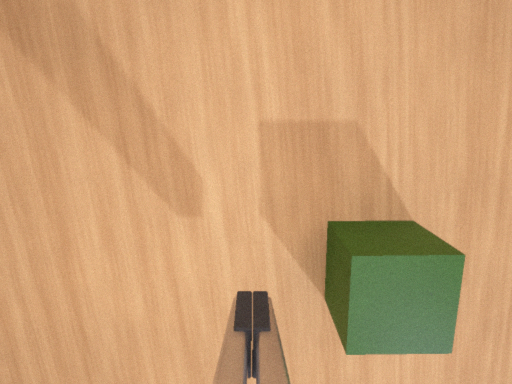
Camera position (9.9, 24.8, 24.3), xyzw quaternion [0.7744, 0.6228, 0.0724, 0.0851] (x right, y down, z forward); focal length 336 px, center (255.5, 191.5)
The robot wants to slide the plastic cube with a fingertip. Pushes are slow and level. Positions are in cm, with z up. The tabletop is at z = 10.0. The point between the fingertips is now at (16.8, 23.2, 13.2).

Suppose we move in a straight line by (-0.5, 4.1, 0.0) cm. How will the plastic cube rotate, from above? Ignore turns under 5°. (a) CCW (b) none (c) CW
c

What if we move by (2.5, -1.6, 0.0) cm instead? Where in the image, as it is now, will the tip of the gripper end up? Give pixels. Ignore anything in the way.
(225, 377)

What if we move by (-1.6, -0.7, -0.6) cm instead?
(225, 269)

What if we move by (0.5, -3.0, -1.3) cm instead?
(183, 318)

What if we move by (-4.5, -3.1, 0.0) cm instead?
(135, 214)

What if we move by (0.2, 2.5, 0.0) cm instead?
(321, 304)
